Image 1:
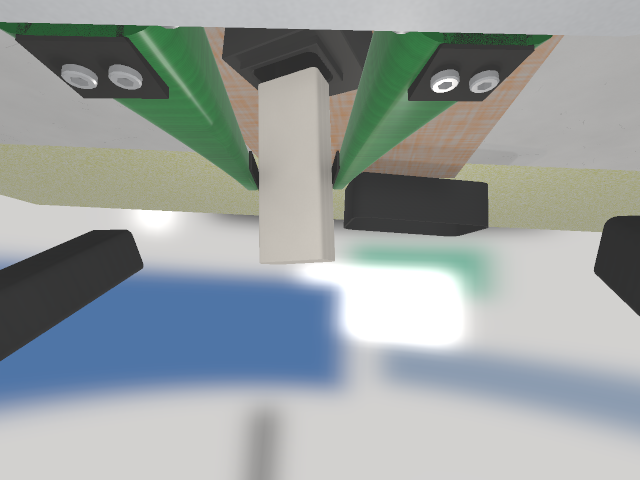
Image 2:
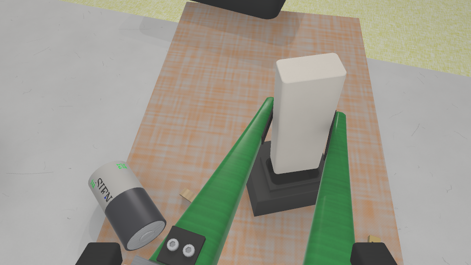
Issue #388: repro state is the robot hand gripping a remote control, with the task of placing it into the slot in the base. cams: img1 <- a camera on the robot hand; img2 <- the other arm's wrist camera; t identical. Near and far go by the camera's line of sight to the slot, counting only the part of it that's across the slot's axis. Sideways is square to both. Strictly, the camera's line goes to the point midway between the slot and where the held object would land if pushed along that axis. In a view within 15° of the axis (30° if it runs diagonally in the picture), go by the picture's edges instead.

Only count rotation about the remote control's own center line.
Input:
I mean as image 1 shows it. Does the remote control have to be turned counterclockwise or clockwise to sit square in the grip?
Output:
clockwise
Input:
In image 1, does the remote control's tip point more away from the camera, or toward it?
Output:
away
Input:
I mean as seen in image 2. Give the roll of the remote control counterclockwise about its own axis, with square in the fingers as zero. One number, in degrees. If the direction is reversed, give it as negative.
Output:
27
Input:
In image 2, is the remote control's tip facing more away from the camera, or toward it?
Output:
away
